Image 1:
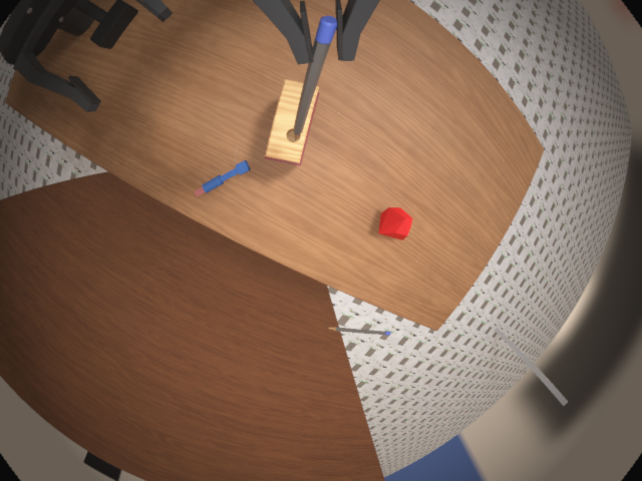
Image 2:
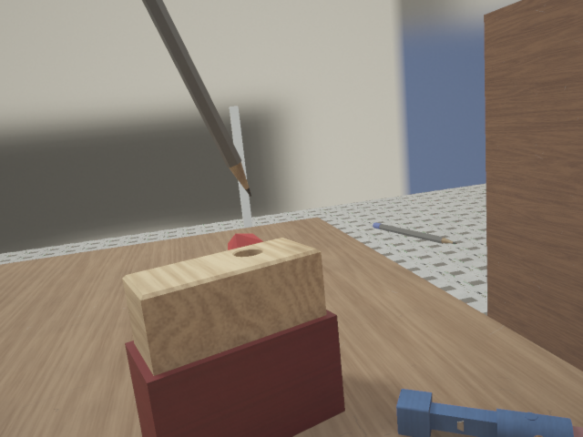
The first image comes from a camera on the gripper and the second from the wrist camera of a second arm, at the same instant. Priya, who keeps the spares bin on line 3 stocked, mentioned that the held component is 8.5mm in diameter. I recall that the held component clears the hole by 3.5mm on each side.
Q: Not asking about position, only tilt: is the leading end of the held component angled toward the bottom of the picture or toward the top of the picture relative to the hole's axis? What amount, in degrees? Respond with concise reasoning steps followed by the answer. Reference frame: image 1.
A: Leading end at [295, 140]
50 mm back along its center line: [301, 114]
If it were straight, that would be at [296, 135]
The difference has a component of 21.6 px toward the top of the picture
At about 1.23 px/mm, that's 21.6 / 1.23 = 17.6 mm
Its rear end leans asin(17.6 / 50) = 21° that way, so its leading end points toward the bottom of the picture
Final answer: 21 deg down
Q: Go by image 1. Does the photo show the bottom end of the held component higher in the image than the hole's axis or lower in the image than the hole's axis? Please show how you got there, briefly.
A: Leading end at [295, 140], hole at [293, 135]
Gap along the axis ≈ 28.6 mm
Pushed straight in, it lands at [295, 141]
Its miss has a component of 6.7 px toward the bottom of the picture
Scale that way ≈ 0.89 px/mm
Offset = 6.7 / 0.89 = 7.5 mm
Final answer: Lower
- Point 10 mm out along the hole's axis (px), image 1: [293, 134]
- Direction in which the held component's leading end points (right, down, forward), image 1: [-0.20, 0.02, 0.98]
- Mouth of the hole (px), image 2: [248, 252]
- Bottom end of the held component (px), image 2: [250, 196]
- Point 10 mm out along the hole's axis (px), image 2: [246, 233]
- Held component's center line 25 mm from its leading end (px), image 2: [229, 154]
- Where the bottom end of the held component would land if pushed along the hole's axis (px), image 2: [257, 248]
